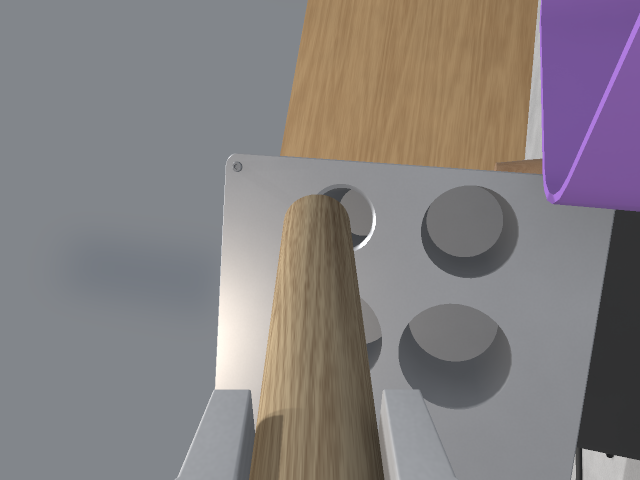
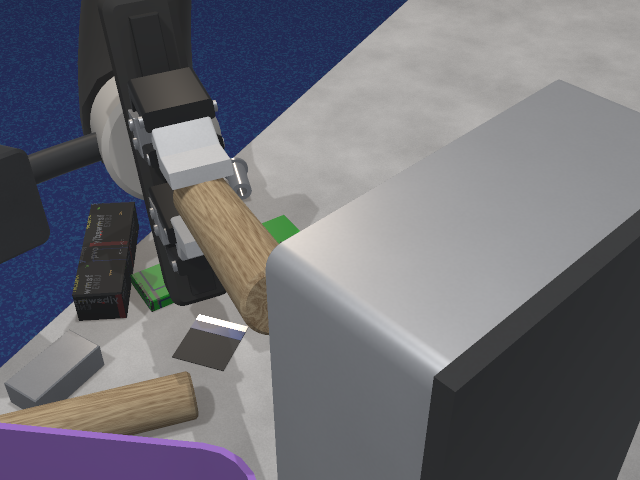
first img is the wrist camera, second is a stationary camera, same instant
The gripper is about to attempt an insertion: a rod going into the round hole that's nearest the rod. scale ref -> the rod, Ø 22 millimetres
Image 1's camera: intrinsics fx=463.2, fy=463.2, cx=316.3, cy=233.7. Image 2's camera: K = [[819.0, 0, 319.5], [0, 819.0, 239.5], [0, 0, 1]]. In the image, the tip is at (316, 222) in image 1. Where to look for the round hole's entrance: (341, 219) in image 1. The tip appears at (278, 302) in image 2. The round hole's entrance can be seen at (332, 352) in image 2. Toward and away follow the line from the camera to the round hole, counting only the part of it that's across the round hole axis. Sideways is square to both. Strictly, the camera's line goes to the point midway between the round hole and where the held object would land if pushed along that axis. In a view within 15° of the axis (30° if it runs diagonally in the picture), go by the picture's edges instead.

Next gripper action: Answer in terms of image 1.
Tilt the rod's rear end 14.4° left and 22.6° up in the image, pivoting on its tip. Shift the rod 3.4 mm right. Then push it straight in.
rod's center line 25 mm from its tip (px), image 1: (316, 263)
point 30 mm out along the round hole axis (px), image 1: (320, 226)
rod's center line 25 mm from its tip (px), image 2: (254, 269)
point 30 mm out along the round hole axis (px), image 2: (261, 297)
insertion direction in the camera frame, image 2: [0.69, 0.46, -0.56]
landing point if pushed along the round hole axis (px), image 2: (332, 343)
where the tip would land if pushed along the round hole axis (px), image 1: (332, 217)
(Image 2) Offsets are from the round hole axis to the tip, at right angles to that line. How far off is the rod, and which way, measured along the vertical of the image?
1.7 mm toward the top
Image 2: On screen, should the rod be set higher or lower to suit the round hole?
lower
